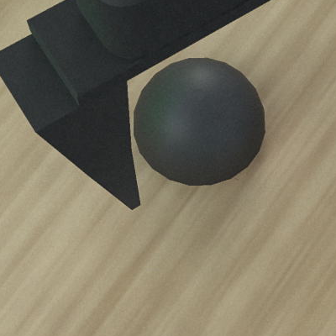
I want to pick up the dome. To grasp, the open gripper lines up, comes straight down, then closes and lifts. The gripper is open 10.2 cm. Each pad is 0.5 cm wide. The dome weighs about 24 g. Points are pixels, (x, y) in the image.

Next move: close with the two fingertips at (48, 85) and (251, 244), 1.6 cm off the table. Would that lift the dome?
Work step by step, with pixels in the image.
Way in: clear.
Between the pads: nothing. They close 0.7 cm to the side of it.
Answer: No.
